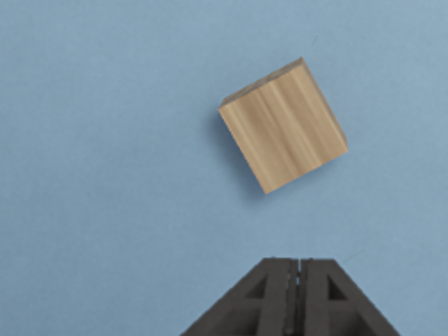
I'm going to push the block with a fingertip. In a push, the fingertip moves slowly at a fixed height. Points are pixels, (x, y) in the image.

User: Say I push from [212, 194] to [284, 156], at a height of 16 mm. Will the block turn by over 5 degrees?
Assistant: Yes
